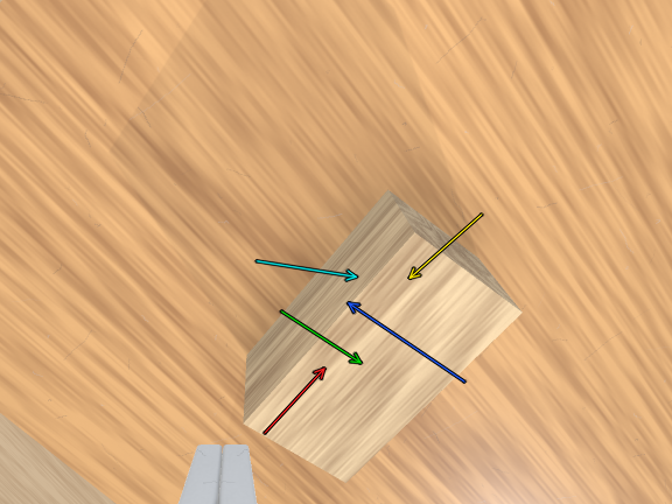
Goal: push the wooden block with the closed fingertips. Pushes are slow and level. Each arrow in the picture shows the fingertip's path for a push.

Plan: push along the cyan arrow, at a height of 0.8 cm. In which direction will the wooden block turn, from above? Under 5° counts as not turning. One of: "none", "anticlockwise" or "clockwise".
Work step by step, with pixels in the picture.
The push goes from (256, 261) to (356, 276).
In the picture, it goes mostly right.
The center of mass is at (366, 336). Projected to the push's height, it's at (360, 315).
The push's line passes above the center of mass.
Pushing right, above the center of mass, turns it clockwise.
Answer: clockwise
